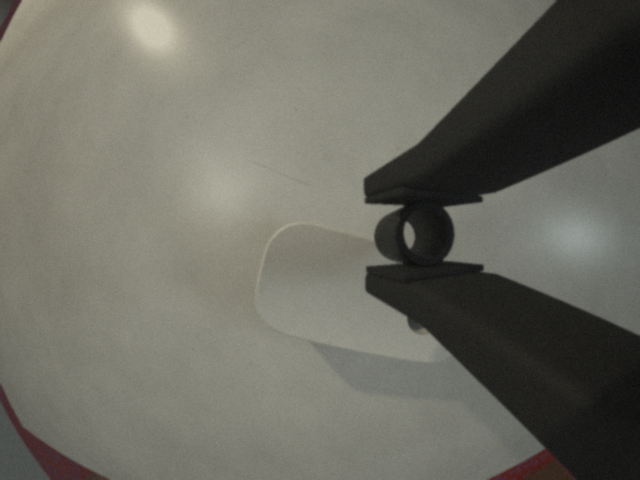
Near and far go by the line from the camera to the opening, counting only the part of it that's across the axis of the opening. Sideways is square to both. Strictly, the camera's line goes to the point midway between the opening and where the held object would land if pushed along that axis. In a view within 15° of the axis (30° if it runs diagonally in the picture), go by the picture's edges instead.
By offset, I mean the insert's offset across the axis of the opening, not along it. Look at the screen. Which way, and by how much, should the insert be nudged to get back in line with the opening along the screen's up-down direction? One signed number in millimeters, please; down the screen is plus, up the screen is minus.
+15.4 mm

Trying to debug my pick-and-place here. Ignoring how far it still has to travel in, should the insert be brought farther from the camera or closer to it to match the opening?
Farther

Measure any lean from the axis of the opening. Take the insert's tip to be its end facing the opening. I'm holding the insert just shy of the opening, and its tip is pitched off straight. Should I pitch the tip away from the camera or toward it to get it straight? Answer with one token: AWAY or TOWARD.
TOWARD

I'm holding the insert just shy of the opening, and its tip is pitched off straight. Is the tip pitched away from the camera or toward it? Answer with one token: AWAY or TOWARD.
AWAY

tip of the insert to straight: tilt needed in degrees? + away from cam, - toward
-3°

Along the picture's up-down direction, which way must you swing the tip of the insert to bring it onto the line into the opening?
Upward

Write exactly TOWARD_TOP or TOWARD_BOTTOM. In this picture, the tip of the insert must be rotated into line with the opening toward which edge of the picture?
TOWARD_TOP
